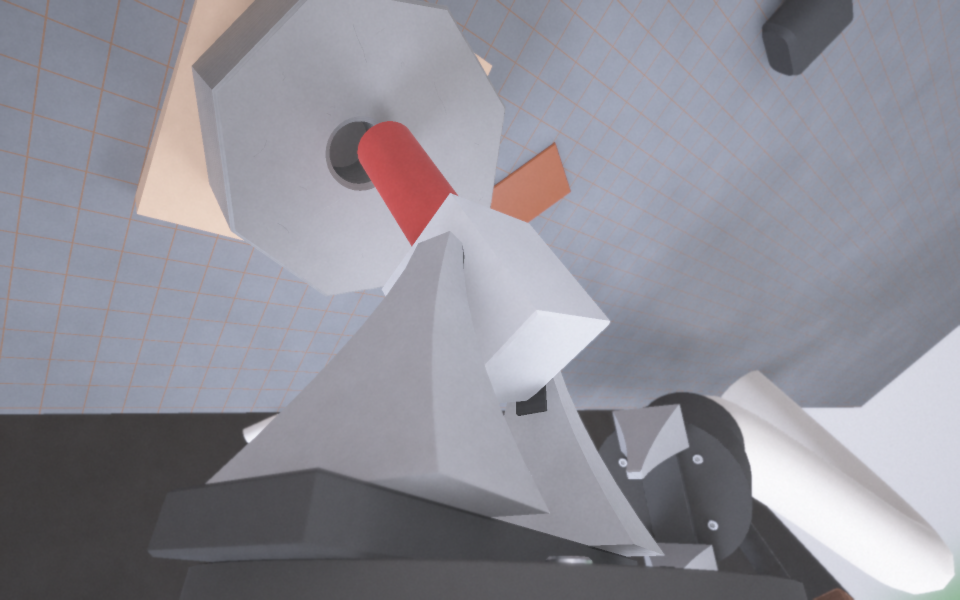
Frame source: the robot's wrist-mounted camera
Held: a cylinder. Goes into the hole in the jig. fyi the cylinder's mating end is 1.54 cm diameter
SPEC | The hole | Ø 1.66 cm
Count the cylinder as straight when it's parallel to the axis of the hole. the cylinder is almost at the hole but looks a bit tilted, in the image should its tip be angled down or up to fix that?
its tip should be angled down.
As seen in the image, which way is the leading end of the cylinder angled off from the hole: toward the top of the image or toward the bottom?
top
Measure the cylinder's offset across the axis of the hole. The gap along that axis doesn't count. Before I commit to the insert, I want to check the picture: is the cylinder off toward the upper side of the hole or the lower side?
It's off toward the upper side in the picture.
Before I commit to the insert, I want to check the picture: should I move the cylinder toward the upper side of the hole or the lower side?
Move it toward the lower side in the picture.
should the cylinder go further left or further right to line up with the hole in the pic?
further left
